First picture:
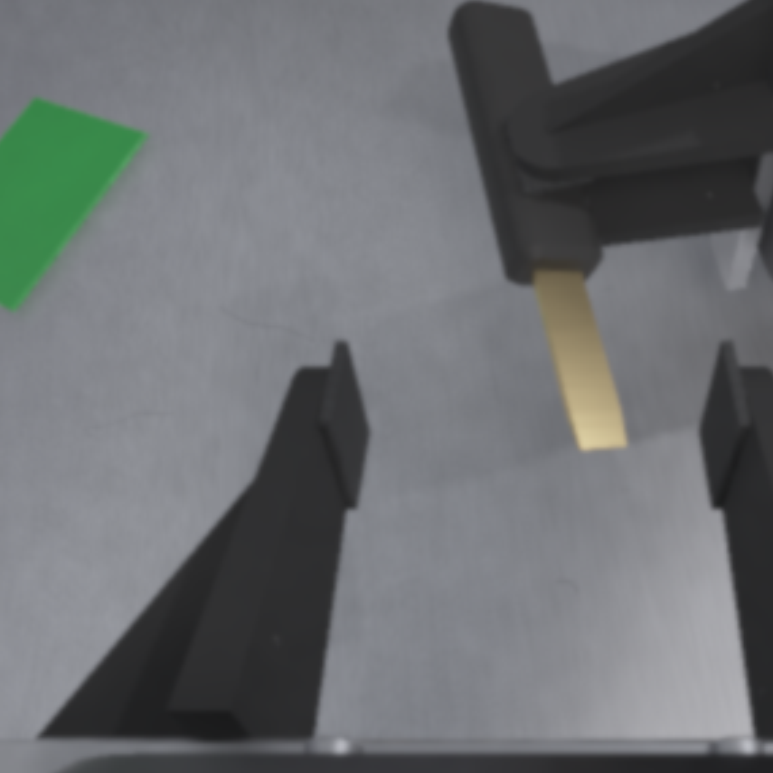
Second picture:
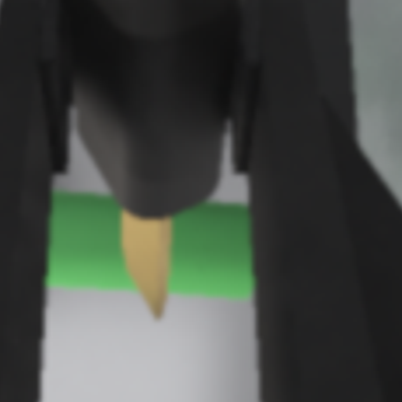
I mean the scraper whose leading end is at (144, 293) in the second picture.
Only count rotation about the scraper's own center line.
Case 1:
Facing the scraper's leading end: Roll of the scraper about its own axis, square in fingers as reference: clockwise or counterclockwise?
clockwise
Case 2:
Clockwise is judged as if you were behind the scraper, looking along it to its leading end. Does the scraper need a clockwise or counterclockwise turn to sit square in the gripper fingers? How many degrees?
28 degrees clockwise
